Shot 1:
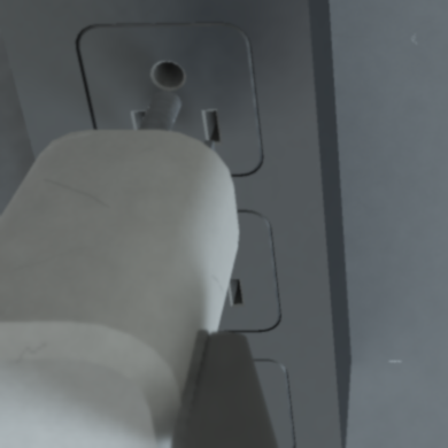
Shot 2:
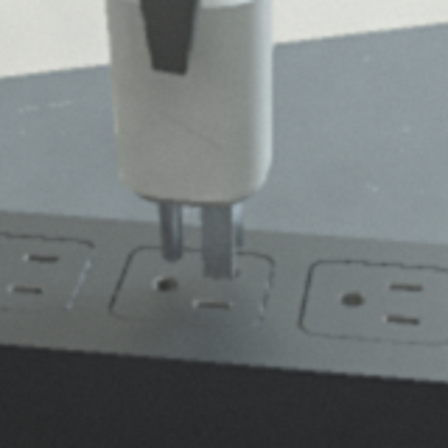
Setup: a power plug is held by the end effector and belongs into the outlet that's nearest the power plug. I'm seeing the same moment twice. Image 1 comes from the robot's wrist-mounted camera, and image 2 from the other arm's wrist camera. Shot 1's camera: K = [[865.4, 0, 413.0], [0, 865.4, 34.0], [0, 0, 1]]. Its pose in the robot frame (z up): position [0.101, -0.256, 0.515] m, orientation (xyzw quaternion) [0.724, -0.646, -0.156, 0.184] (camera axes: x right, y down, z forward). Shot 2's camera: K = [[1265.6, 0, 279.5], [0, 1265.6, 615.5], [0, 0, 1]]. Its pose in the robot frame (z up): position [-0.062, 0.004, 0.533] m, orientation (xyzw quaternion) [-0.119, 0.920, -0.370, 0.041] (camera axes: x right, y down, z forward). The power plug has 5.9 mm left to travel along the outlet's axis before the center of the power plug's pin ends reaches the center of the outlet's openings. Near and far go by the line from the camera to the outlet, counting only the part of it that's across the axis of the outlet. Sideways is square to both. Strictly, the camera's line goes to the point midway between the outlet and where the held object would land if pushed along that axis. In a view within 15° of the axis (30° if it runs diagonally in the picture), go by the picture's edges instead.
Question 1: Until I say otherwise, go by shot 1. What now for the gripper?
Shift the power plug 2 mm to the left and 1 mm toward the viewer. Then slide it straight in.
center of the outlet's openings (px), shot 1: (172, 104)
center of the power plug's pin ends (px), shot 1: (171, 129)
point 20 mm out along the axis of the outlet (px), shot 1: (143, 172)
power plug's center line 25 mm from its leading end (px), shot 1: (131, 225)
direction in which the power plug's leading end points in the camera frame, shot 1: [-0.01, -0.47, 0.88]
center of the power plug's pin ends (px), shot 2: (199, 259)
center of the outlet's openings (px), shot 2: (193, 285)
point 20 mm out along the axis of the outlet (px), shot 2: (190, 199)
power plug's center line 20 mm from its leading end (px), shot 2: (196, 170)
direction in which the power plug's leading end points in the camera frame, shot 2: [-0.01, 0.69, 0.72]
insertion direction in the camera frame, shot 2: [-0.01, 0.69, 0.72]
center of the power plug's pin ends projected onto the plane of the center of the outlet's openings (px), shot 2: (200, 283)
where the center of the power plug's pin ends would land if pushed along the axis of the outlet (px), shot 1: (179, 110)
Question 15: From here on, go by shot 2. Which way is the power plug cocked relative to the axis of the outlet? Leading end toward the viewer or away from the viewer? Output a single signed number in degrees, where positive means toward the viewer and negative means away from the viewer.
0
